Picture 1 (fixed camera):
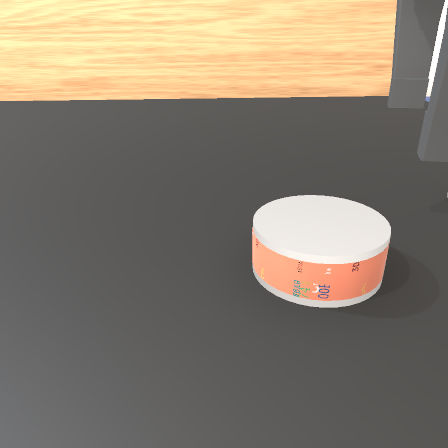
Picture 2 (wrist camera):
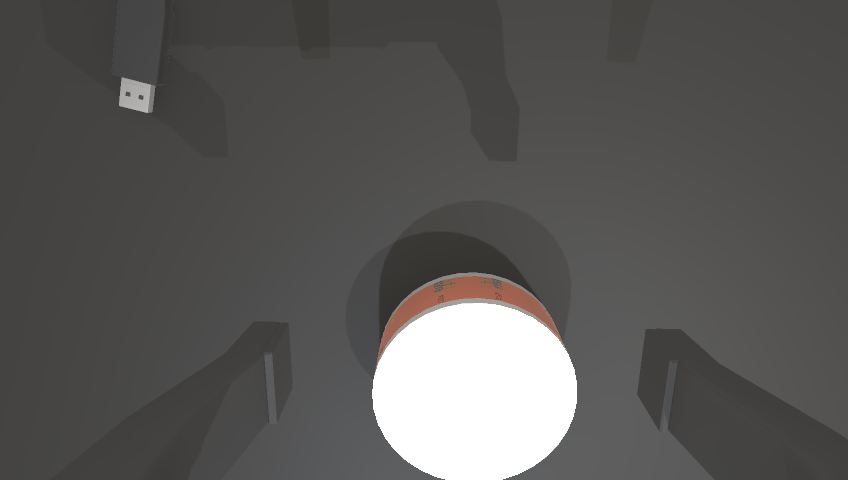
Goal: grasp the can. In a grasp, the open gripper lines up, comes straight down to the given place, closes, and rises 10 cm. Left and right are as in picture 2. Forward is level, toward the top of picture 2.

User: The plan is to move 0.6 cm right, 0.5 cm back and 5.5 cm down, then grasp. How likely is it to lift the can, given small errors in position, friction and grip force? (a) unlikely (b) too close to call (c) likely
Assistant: a

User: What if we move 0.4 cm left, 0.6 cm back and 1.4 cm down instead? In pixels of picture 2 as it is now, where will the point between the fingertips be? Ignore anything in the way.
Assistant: [451, 353]

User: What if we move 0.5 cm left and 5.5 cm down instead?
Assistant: [444, 289]
